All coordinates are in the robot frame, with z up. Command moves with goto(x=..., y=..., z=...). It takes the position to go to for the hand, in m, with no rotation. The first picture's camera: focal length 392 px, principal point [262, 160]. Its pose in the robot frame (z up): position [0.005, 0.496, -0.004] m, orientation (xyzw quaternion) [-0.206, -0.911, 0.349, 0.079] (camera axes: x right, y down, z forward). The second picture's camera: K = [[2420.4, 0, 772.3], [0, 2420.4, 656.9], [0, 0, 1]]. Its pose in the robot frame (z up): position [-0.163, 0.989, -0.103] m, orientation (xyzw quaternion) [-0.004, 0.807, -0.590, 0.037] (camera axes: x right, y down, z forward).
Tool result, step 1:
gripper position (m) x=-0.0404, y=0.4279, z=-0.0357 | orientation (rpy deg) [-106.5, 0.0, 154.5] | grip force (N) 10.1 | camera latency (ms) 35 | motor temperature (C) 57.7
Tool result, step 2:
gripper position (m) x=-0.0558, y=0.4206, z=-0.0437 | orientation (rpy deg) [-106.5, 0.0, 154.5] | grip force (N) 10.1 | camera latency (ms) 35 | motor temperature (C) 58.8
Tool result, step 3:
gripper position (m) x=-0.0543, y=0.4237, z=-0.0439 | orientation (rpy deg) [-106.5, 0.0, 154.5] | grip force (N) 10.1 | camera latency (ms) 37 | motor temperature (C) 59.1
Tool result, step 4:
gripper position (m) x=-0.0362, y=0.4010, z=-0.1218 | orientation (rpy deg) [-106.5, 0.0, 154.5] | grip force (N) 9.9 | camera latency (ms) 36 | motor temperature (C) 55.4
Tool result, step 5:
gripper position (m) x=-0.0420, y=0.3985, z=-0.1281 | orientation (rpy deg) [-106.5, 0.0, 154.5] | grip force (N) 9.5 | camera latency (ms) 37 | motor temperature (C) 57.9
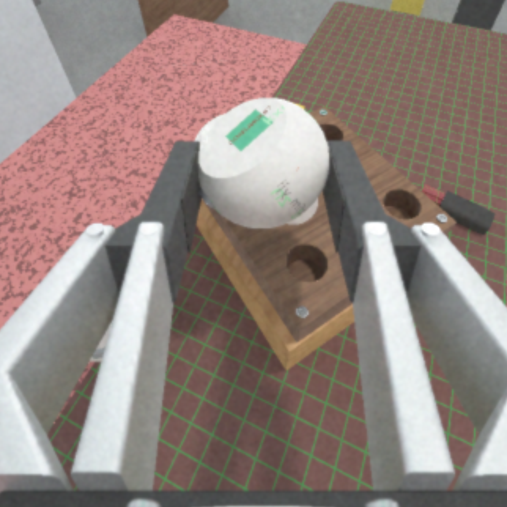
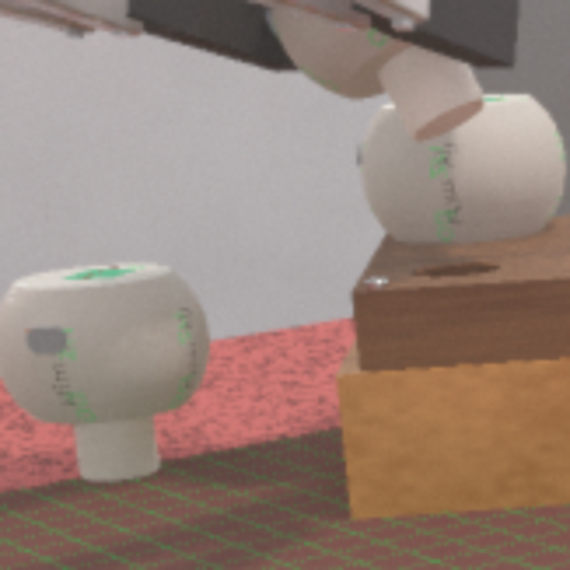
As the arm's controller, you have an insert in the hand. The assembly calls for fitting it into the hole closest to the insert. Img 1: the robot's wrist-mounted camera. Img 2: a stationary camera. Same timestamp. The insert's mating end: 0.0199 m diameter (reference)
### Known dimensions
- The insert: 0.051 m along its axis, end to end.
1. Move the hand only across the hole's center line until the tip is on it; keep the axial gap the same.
goto(x=-0.0427, y=0.4104, z=-0.1281)

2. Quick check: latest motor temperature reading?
57.9 C

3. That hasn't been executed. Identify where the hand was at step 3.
x=-0.0543, y=0.4237, z=-0.0439
